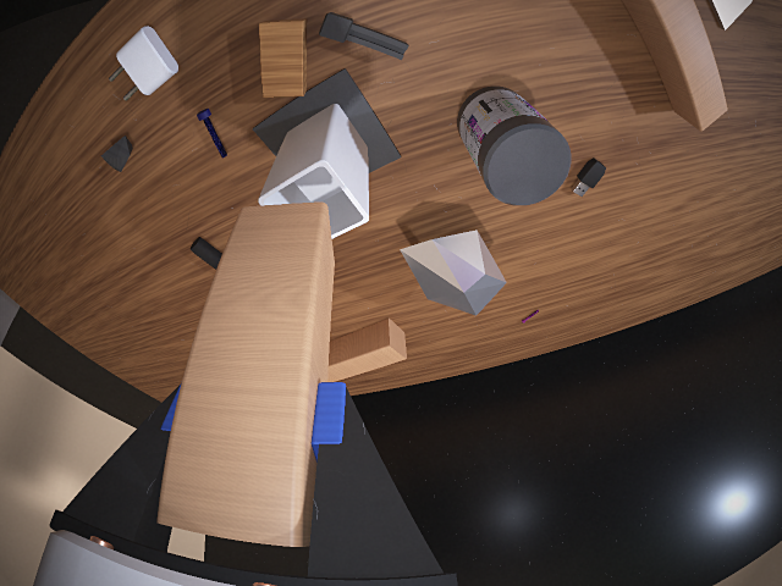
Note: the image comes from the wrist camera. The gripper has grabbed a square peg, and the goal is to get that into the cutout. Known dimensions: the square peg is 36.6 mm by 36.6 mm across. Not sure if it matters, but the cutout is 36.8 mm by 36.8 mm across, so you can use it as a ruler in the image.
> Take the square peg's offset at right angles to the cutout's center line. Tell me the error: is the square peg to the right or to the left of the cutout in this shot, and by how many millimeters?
To the left, 8 millimeters

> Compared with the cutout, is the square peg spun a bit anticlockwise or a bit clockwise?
clockwise

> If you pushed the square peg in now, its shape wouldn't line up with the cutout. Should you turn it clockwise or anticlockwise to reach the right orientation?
Turn it anticlockwise.

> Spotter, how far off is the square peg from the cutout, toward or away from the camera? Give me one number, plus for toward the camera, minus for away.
+2 mm
